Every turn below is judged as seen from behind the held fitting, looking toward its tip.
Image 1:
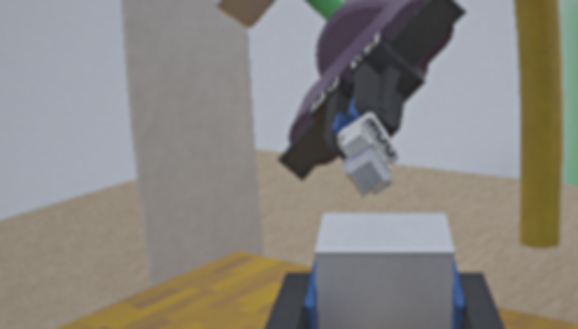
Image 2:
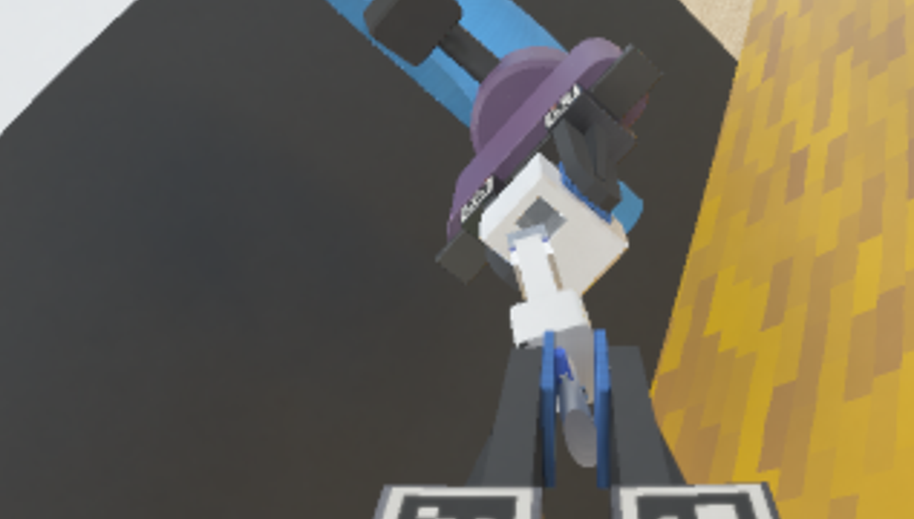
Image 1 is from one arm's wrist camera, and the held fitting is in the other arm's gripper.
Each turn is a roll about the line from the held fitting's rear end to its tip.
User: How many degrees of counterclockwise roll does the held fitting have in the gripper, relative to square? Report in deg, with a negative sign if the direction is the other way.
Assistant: 13

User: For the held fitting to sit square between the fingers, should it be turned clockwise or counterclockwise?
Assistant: Clockwise

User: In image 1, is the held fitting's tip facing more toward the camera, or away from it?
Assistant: Toward

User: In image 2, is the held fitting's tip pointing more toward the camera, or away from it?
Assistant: Away
